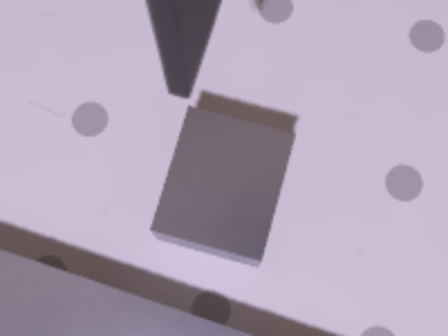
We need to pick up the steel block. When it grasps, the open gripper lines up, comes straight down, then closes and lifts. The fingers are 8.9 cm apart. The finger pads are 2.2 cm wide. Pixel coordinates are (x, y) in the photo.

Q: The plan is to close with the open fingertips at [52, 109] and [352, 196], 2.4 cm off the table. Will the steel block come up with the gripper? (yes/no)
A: no
